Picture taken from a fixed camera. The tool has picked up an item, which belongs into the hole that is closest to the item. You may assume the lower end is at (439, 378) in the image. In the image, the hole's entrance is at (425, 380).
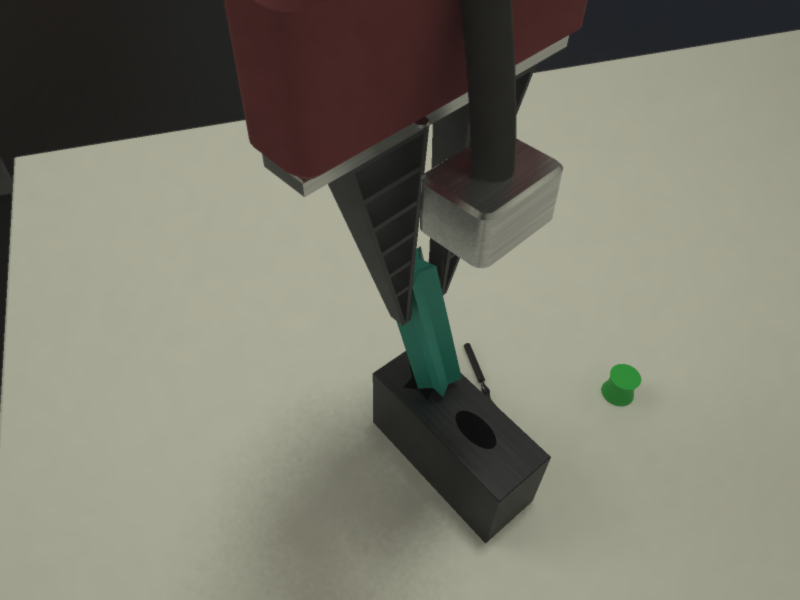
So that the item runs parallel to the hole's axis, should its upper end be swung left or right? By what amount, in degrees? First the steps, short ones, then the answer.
Lower end at (439, 378)
50 mm back along its center line: (423, 322)
If it were straight, that would be at (446, 321)
The difference has a component of 22.4 px left
At about 2.07 px/mm, that's 22.4 / 2.07 = 10.8 mm
Its upper end leans asin(10.8 / 50) = 12° that way, so its lower end points right
So: right, 12°

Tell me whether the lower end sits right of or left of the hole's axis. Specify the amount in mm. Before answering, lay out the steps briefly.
Lower end at (439, 378), hole at (425, 380)
Gap along the axis ≈ 3.4 mm
Pushed straight in, it lands at (438, 382)
Its miss has a component of 13.8 px right
Scale that way ≈ 1.84 px/mm
Offset = 13.8 / 1.84 = 7.5 mm
So: right, 7.5 mm

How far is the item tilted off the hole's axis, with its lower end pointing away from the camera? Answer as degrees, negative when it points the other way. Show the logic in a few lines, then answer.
Lower end at (439, 378)
50 mm back along its center line: (423, 322)
If it were straight, that would be at (446, 321)
The difference has a component of 2.8 px towards the camera
At about 1.62 px/mm, that's 2.8 / 1.62 = 1.7 mm
Its upper end leans asin(1.7 / 50) = 2° that way, so its lower end points away from the camera
So: 2
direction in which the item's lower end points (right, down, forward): [0.19, 0.63, 0.76]
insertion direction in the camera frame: [-0.03, 0.64, 0.76]
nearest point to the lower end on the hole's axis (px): (425, 376)
